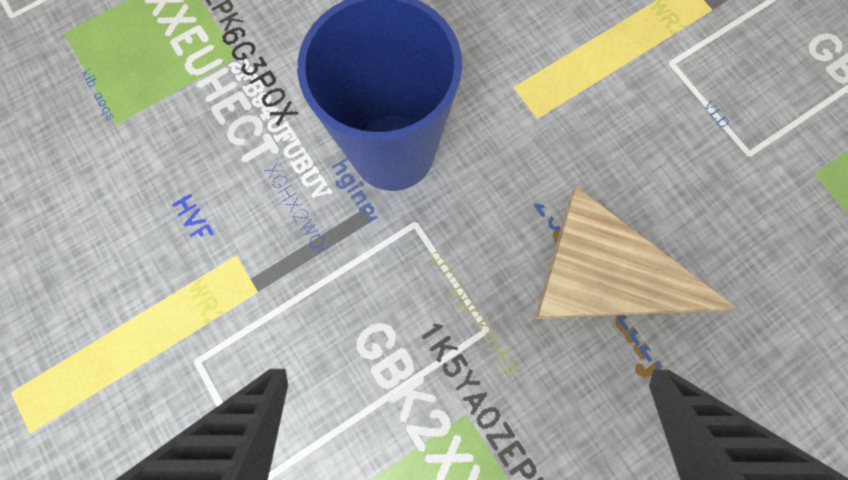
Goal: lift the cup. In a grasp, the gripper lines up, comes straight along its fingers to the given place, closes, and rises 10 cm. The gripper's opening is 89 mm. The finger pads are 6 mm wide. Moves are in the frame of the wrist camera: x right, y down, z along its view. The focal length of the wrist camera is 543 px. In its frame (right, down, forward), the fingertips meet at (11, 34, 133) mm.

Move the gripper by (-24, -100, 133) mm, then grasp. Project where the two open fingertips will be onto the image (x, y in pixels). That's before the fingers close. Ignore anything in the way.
(307, 104) and (488, 104)

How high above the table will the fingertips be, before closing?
64 mm

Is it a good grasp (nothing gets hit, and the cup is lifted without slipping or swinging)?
Yes
